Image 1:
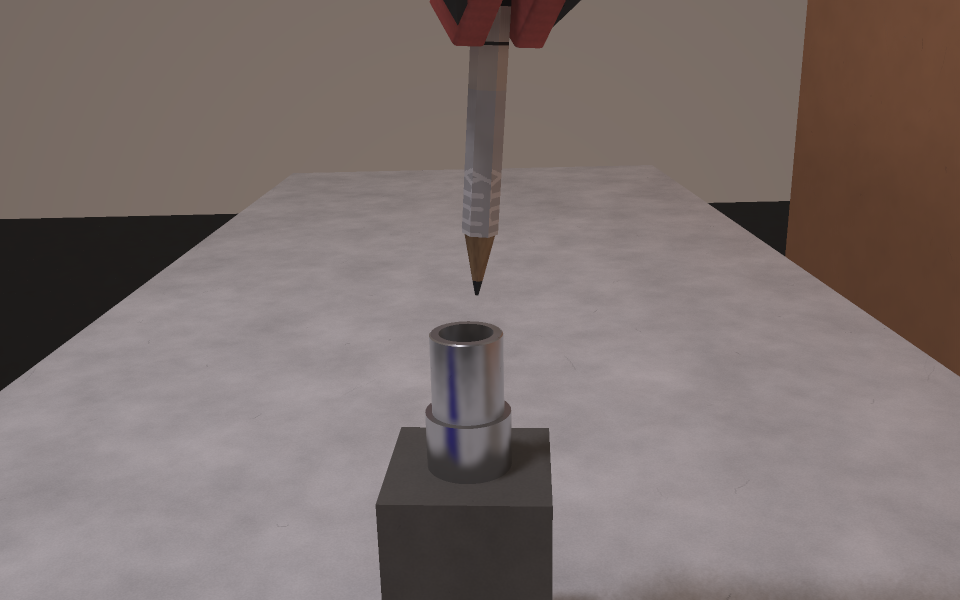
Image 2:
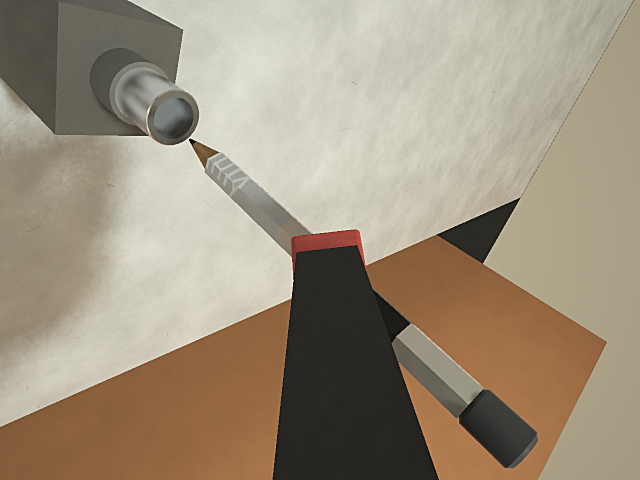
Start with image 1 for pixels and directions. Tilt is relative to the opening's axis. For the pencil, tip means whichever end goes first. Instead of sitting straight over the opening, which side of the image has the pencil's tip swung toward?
Left
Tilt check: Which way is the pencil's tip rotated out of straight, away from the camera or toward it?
The tip is rotated 1.7° away from the camera.
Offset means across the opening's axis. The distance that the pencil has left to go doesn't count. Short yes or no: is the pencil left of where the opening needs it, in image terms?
No
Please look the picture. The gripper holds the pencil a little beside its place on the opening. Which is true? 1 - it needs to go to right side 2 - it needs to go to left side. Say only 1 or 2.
2
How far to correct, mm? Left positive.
3.3 mm
